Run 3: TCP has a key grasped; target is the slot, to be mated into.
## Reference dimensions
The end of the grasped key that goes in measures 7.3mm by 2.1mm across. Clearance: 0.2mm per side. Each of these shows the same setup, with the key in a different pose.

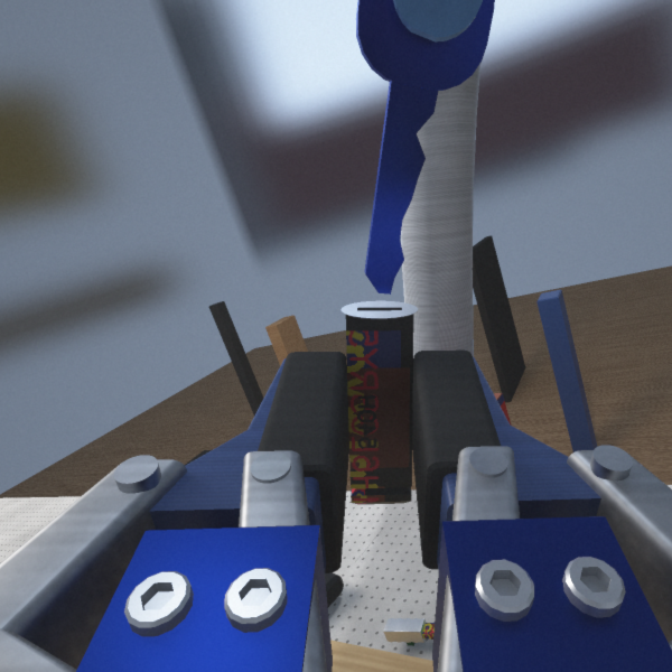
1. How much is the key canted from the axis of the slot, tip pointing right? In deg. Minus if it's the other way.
-8

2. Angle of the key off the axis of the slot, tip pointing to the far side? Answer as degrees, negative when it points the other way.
6

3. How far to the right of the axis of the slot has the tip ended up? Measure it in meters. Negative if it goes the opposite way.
0.001

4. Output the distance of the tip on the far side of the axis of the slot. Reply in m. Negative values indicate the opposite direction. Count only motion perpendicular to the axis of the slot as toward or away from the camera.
0.001
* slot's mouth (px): (379, 309)
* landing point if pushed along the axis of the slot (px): (383, 307)
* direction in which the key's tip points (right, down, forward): [-0.16, 0.91, 0.37]

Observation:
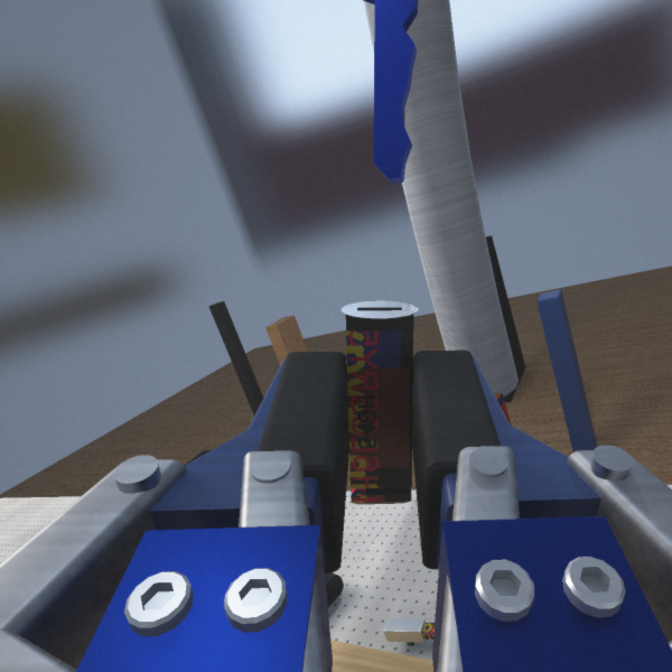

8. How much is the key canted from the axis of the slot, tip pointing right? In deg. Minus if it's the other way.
-1

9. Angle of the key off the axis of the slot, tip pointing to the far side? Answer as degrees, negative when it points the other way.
-20

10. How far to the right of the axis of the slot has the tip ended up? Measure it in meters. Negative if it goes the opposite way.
0.003

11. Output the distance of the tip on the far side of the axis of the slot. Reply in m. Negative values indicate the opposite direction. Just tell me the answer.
0.003
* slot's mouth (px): (379, 309)
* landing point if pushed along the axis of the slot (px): (396, 305)
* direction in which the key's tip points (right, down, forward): [0.00, 1.00, -0.07]

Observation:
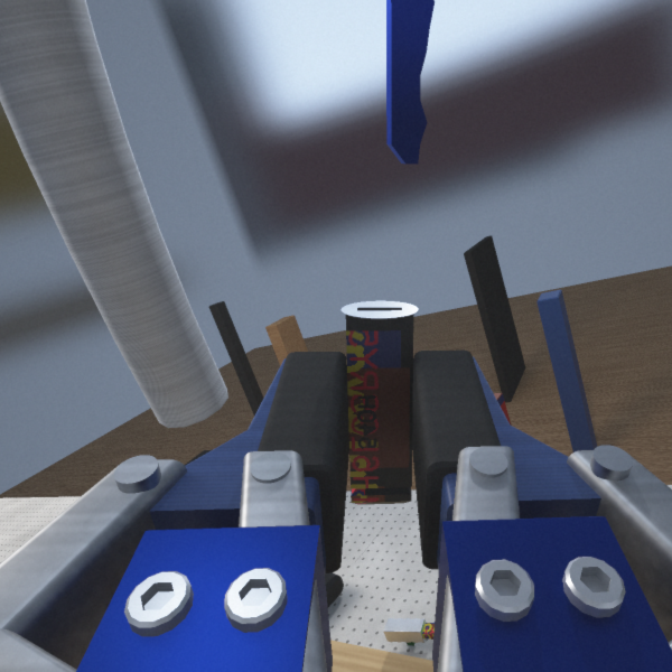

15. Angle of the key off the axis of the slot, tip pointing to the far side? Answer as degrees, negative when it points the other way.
7

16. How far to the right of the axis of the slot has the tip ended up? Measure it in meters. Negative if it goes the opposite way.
0.005

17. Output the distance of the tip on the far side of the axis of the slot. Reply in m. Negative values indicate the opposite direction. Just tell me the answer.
0.003
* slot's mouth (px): (379, 309)
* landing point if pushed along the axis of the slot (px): (408, 305)
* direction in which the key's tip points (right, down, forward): [-0.01, 0.92, 0.40]

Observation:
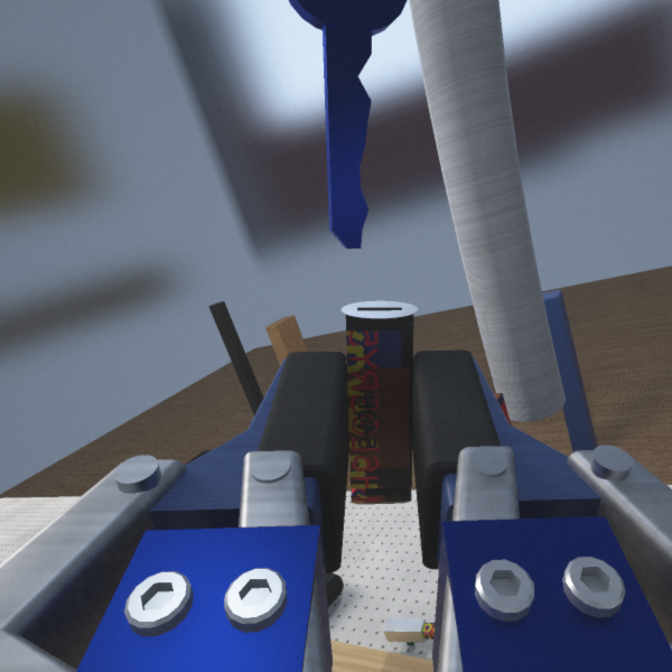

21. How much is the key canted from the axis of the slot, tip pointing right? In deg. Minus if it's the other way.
0

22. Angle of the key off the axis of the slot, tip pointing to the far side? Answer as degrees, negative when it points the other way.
-2

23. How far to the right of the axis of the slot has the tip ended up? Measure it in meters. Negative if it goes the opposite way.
-0.004
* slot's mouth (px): (379, 309)
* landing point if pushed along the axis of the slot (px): (354, 309)
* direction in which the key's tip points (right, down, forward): [0.00, 0.97, 0.24]
